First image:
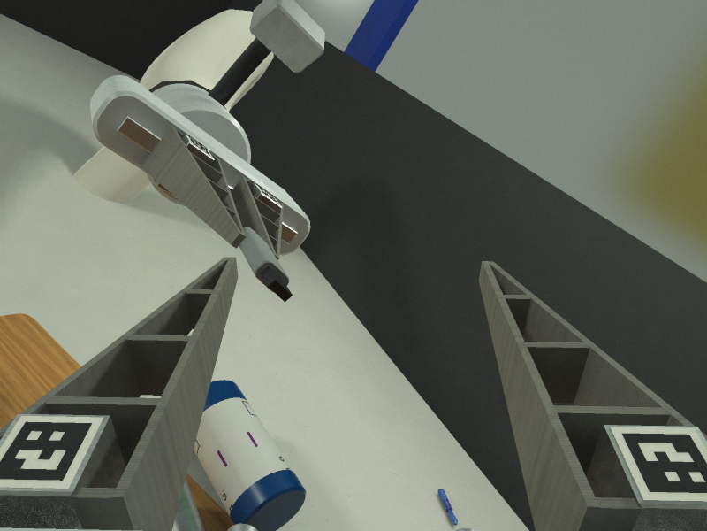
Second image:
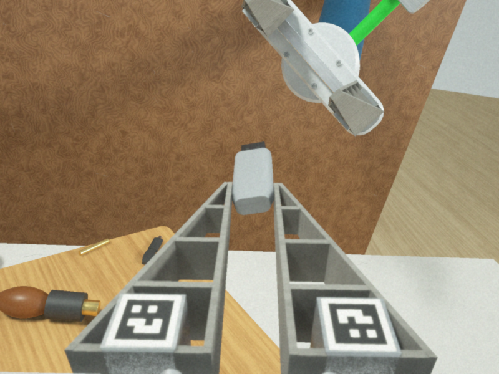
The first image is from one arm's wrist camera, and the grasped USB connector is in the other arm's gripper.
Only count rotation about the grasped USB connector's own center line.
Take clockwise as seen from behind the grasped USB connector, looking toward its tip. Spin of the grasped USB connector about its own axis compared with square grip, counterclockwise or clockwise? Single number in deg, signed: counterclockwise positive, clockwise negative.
+11

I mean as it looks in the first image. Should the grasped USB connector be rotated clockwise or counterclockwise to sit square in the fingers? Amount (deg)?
Counterclockwise, 11°

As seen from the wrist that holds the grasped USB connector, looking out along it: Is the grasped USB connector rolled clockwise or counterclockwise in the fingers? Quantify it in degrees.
Counterclockwise, 11°

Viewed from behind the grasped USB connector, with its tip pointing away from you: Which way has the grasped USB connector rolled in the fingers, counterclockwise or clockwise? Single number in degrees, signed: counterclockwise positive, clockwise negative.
+11
